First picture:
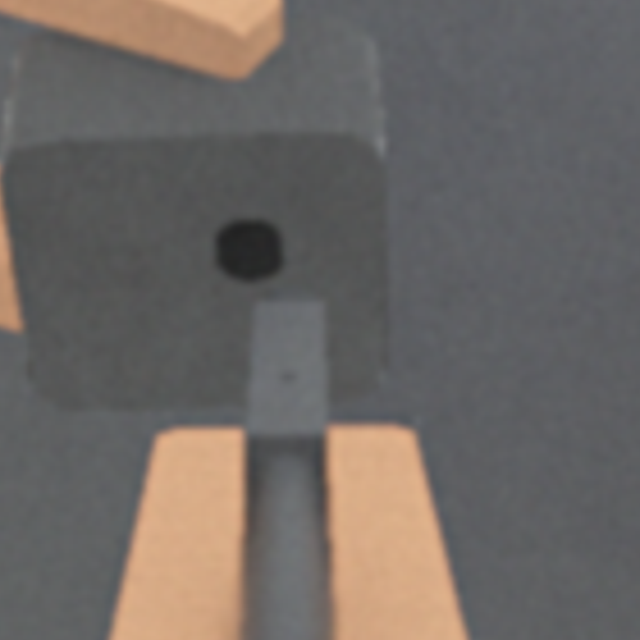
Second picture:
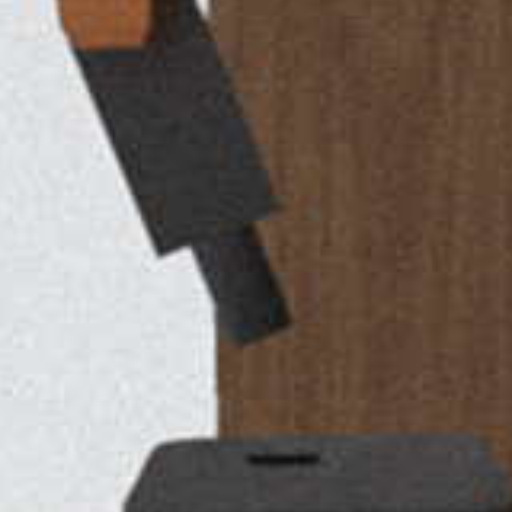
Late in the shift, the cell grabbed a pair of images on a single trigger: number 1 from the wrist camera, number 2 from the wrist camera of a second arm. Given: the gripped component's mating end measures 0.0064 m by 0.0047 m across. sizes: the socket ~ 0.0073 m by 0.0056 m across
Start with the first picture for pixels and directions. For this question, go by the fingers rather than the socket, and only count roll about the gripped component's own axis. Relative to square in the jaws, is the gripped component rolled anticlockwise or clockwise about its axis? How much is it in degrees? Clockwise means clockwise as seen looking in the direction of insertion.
0 deg

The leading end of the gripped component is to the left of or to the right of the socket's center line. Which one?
right

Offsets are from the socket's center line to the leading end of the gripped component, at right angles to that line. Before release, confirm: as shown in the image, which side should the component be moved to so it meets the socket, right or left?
Left

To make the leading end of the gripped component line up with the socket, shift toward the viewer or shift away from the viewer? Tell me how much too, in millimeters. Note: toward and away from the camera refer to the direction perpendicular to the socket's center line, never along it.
2 mm away

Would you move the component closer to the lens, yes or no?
No

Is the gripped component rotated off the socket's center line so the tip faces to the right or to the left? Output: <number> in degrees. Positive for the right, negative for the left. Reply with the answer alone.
1

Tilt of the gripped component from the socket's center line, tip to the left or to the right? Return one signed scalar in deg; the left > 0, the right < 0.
-1

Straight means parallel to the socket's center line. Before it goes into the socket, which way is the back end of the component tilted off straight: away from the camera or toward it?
The back end is tilted 21° toward the camera.

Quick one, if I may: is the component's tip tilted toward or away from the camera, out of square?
Away

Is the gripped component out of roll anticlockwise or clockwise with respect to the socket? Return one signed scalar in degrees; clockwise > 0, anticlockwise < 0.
2

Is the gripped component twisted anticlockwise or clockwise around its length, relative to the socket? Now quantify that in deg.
2 deg clockwise
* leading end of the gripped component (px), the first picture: (291, 322)
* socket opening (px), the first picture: (249, 252)
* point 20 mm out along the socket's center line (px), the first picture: (248, 423)
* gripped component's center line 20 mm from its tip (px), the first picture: (289, 431)
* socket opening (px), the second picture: (285, 458)
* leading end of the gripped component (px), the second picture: (262, 336)
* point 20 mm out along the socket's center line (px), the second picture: (282, 241)
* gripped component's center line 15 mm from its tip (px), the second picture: (201, 186)
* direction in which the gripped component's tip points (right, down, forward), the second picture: [0.37, 0.92, 0.13]
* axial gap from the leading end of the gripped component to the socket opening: 11 mm
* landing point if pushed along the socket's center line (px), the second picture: (264, 451)
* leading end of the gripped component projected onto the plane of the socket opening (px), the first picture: (289, 233)

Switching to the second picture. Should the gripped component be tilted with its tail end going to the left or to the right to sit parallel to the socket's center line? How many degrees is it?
21 deg right
